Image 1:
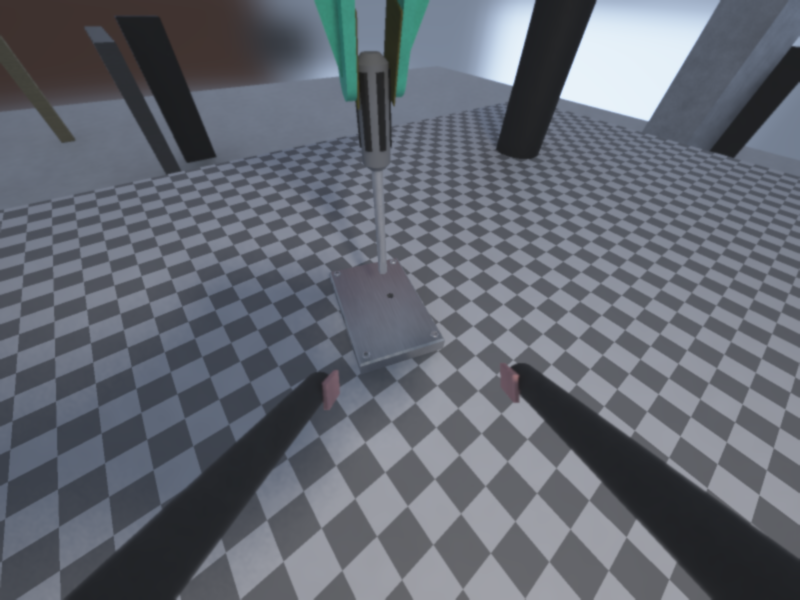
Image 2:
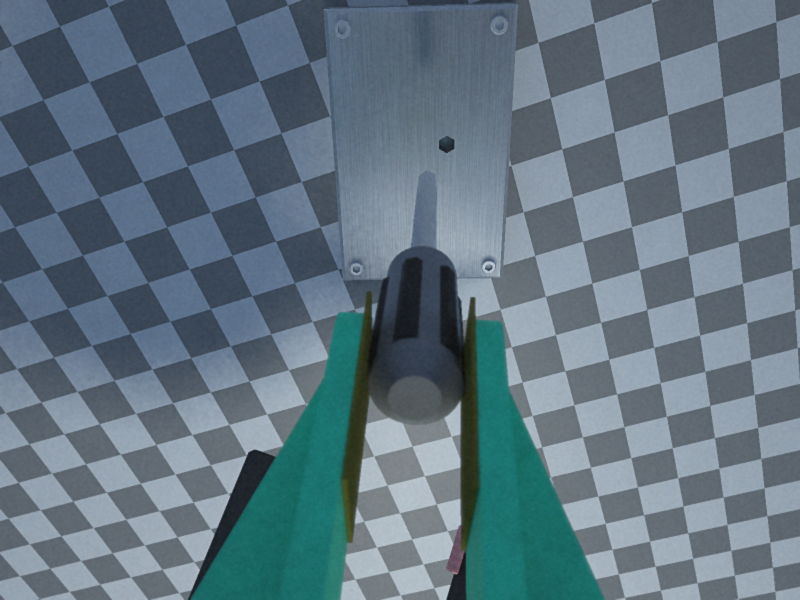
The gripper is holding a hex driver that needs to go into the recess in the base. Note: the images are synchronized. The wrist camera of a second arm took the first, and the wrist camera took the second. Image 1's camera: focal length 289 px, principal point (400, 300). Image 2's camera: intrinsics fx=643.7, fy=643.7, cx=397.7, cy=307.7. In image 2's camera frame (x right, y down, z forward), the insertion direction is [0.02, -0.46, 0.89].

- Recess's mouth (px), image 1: (390, 295)
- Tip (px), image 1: (382, 271)
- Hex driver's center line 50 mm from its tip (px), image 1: (378, 200)
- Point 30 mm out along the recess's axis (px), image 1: (391, 264)
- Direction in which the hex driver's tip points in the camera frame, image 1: [0.00, 0.68, 0.74]
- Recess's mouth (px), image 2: (446, 144)
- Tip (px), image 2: (427, 179)
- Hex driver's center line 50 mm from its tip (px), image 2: (423, 241)
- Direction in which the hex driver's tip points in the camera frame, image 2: [0.06, -0.45, 0.89]
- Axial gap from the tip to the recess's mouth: 28.0 mm
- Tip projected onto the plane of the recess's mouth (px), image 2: (425, 154)
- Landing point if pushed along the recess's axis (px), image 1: (383, 300)
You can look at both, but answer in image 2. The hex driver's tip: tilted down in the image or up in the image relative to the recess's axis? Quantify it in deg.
Down, 1°
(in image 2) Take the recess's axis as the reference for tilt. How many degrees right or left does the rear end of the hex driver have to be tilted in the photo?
2° right.
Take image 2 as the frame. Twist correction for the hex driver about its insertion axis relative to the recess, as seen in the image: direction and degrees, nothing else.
clockwise 5°
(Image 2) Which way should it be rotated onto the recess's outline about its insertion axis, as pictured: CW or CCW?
CW
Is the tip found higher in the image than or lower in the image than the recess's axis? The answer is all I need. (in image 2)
Lower
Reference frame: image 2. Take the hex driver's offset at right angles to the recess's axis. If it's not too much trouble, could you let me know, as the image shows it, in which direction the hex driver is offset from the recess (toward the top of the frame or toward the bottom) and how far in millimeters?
Toward the bottom of the frame, 3.3 mm
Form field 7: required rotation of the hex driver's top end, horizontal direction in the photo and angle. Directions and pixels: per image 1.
Right, 2°
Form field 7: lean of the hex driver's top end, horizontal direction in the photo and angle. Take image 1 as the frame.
Left, 2°
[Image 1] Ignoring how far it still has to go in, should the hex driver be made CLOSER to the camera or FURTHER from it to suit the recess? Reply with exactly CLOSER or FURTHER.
FURTHER
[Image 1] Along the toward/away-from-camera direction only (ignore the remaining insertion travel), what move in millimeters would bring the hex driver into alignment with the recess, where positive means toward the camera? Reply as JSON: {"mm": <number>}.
{"mm": -5.3}
